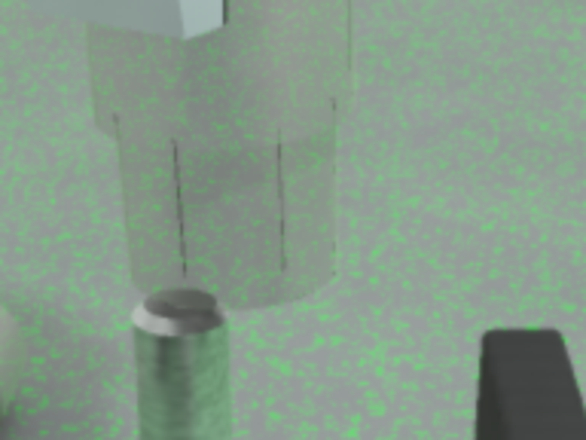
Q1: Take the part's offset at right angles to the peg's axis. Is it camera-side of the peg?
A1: No.

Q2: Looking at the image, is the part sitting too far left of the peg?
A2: No

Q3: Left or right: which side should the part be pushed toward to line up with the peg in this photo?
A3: left

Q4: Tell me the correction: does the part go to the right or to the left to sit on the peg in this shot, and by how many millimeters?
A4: To the left, 5.2 millimeters

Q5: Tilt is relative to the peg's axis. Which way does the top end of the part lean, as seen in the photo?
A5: Left
